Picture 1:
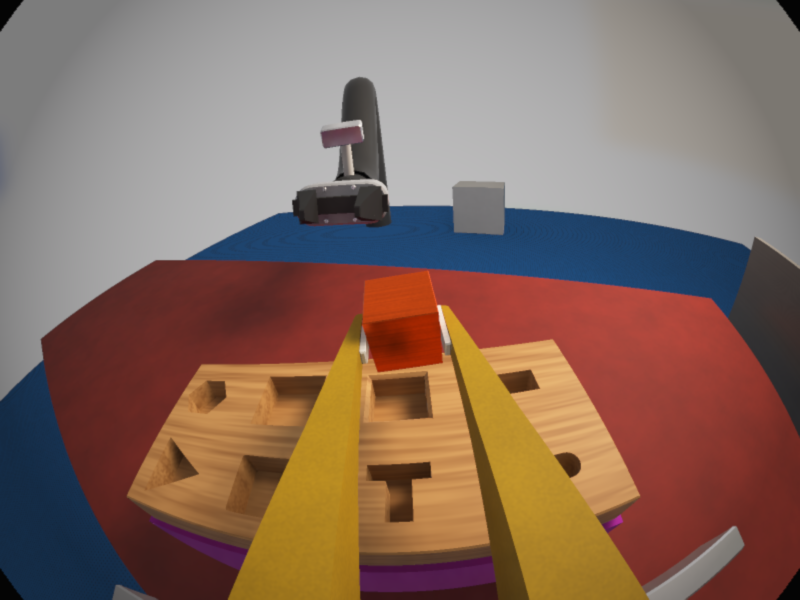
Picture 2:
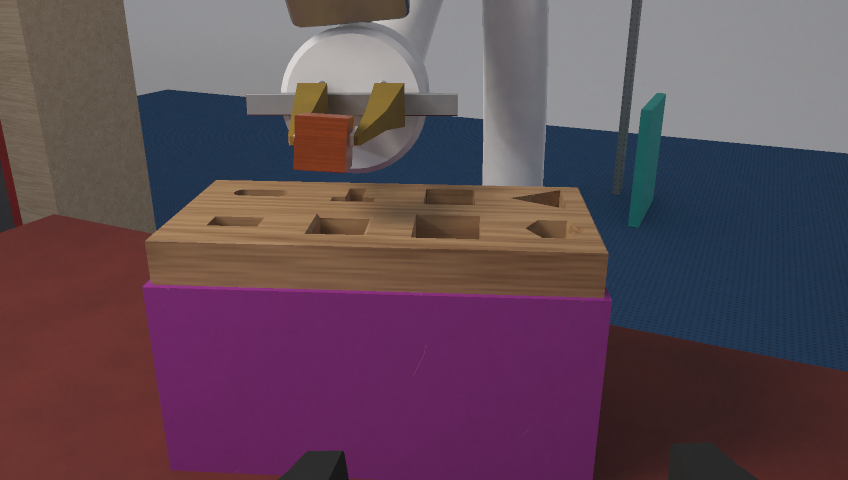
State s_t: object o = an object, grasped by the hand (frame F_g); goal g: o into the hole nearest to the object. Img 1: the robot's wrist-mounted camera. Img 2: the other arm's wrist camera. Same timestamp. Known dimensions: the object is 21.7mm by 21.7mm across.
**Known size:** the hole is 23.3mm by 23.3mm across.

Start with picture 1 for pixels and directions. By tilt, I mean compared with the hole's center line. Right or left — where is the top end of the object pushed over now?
It is pushed over to the left.
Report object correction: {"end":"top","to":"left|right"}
{"end":"top","to":"right"}
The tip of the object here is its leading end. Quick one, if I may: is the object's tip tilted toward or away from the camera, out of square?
Away
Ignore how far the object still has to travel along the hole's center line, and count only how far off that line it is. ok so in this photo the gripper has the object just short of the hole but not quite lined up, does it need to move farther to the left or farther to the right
farther to the left
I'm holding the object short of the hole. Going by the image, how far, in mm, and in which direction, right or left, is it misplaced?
6.2 mm, right
